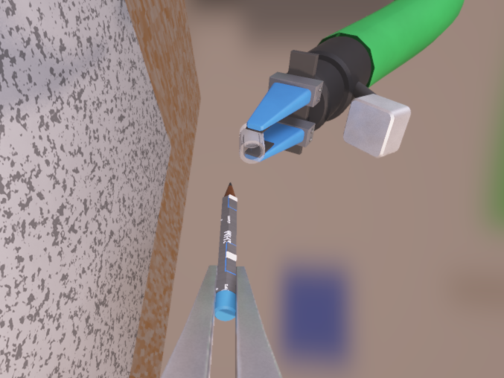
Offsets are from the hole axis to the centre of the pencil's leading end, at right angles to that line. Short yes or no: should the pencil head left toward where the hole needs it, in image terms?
No

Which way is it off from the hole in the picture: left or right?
Left

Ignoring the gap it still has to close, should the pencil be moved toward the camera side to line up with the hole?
Yes

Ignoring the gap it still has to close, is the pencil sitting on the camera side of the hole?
No

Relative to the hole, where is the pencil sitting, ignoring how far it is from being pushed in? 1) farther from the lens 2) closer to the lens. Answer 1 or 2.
1
